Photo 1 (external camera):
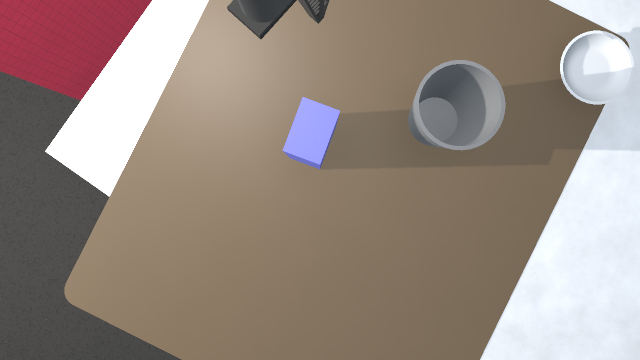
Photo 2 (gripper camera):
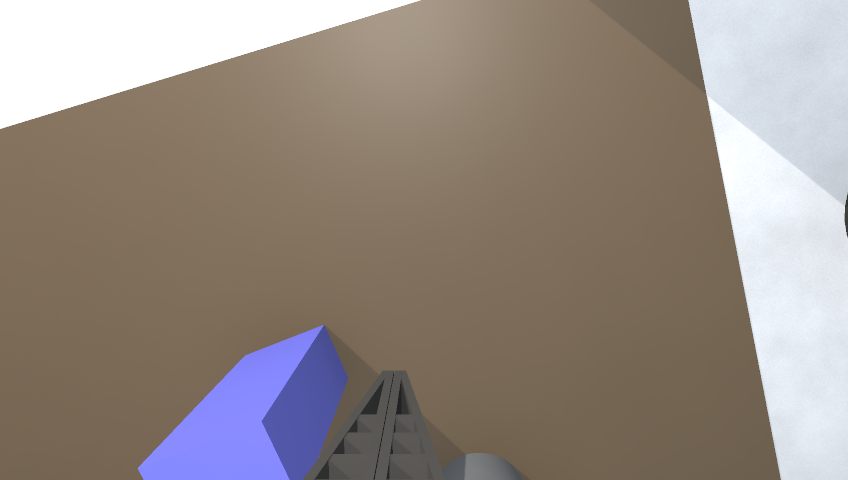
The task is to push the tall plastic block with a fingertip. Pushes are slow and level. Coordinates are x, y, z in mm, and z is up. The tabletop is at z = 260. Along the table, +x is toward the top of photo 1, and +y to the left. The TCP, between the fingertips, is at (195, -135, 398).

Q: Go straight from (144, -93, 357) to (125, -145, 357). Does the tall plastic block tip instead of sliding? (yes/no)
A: yes
